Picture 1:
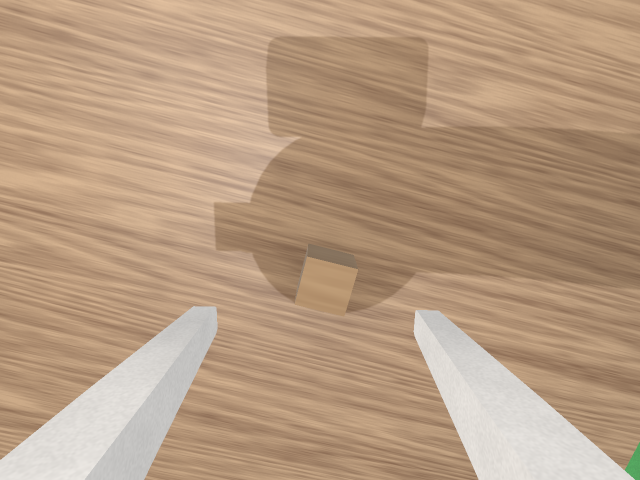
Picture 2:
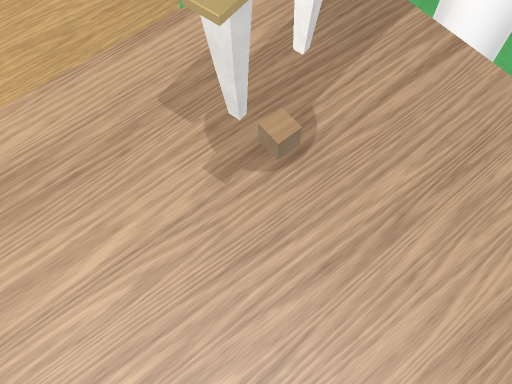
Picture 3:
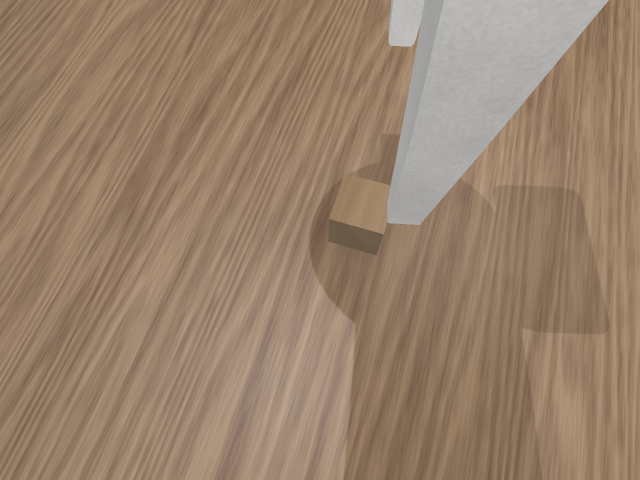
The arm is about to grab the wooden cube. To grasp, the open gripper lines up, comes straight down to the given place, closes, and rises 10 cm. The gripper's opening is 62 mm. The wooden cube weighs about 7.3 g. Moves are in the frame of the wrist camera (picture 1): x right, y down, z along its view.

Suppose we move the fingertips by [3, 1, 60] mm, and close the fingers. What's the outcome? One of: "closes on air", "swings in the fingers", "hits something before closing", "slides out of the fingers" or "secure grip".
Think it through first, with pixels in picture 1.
Open fingertips: [257, 295] and [389, 297]
Their height above the table: 13 mm
Way in: clear.
The fingers overlap it by 10 mm from their tips.
Width at the pads: 24 mm
Once gripped, the pads press on it about 5° from head-on.
Weight: about 7.3 g
Center of mass: [325, 278], 9 mm horizontally from the middle of where it's gripped
The pads can hold that.
Answer: secure grip

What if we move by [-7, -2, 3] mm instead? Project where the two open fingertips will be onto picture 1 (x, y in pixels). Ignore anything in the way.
[196, 310] and [389, 313]

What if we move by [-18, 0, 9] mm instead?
[170, 312] and [354, 315]

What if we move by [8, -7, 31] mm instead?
[258, 284] and [415, 286]

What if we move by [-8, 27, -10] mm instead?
[180, 418] and [395, 421]
